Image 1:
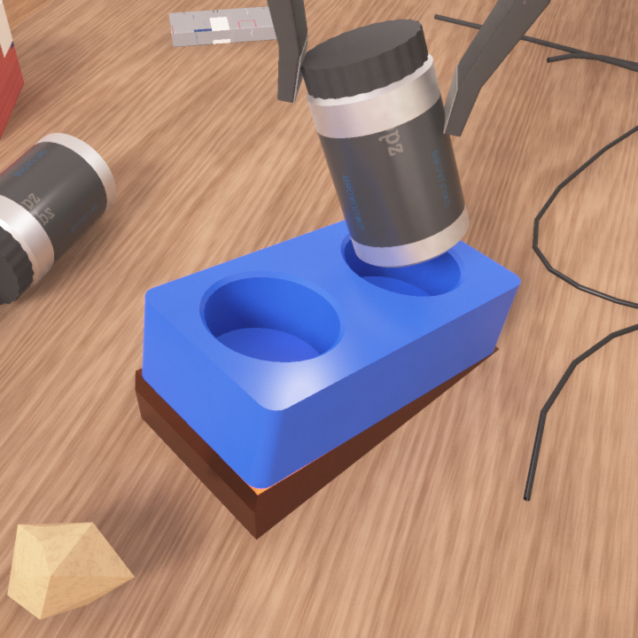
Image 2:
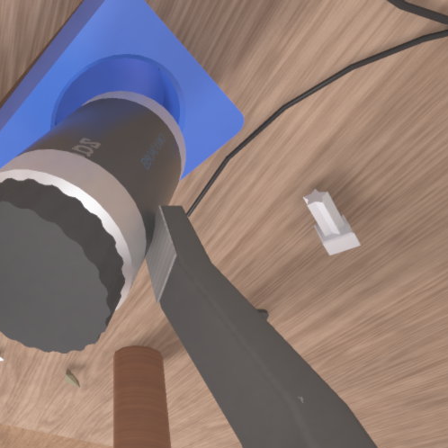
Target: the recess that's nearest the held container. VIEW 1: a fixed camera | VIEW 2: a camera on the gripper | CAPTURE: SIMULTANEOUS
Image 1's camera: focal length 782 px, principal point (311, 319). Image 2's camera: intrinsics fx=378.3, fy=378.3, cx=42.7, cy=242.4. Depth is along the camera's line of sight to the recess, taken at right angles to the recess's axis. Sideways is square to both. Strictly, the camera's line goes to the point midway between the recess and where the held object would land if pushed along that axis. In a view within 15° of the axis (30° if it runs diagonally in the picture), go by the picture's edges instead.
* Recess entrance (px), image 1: (403, 258)
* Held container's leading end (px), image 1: (411, 237)
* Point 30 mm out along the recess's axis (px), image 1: (418, 203)
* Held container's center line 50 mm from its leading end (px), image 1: (384, 137)
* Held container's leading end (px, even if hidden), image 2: (122, 153)
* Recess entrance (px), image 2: (117, 126)
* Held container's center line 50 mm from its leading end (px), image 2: (77, 210)
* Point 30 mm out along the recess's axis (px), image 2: (128, 156)
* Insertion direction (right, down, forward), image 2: [0.00, -0.63, 0.78]
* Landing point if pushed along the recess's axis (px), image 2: (116, 139)
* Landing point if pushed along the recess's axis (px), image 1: (404, 265)
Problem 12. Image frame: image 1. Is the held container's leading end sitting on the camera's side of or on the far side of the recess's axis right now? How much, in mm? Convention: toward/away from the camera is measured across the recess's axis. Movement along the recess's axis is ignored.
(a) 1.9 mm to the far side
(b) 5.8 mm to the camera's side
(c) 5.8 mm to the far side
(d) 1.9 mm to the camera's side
b
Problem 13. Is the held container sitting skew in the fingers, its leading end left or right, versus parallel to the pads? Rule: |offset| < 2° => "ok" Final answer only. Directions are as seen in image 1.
Right
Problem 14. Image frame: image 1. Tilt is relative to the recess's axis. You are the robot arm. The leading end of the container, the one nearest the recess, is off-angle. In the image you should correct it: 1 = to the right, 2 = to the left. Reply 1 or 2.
2
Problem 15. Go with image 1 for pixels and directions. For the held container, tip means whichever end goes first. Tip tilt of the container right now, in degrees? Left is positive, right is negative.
-27°
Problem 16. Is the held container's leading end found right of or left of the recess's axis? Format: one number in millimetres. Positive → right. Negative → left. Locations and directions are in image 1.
1.2
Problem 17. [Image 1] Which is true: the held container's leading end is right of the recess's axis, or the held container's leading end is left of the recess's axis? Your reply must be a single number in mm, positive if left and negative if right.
-1.2
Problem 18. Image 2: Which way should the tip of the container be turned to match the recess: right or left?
Left
